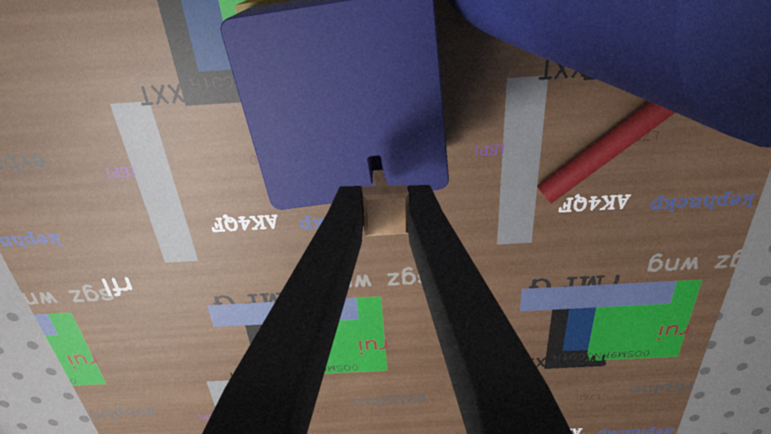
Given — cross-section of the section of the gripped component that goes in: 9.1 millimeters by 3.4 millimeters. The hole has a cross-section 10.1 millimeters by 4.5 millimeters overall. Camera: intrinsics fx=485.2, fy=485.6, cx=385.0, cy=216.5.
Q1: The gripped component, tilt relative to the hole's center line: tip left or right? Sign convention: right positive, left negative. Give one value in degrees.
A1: -5.6

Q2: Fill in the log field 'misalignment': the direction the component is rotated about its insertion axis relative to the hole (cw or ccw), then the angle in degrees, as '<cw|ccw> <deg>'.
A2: cw 7.3

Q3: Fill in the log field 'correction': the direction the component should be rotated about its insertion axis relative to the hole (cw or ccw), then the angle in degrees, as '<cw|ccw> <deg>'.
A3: ccw 7.3

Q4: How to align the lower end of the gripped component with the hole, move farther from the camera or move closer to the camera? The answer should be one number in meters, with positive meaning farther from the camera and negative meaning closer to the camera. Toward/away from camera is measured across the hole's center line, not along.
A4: -0.0007

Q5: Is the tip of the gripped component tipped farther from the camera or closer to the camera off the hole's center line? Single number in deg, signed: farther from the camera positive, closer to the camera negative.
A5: +4.7

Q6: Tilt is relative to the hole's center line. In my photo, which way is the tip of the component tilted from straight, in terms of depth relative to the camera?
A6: Away from the camera

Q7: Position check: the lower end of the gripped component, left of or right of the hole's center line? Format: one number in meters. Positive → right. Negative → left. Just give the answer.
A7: +0.0008

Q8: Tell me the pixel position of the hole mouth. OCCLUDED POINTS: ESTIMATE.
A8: (376, 169)

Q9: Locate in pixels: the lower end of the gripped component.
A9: (378, 183)

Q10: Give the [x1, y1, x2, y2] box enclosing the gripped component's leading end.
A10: [372, 170, 383, 196]

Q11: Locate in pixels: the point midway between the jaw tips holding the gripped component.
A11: (385, 202)

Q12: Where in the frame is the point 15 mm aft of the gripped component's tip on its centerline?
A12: (382, 201)

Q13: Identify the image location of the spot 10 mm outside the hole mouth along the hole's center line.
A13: (375, 182)

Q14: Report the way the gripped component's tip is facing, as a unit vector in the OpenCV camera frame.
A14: [-0.10, -0.42, 0.90]

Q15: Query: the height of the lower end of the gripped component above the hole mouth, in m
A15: 0.0093

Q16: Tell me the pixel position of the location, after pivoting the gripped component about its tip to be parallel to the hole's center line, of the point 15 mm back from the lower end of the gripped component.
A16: (377, 204)

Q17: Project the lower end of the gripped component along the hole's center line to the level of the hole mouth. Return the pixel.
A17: (378, 171)

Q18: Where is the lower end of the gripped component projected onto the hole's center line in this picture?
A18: (375, 181)
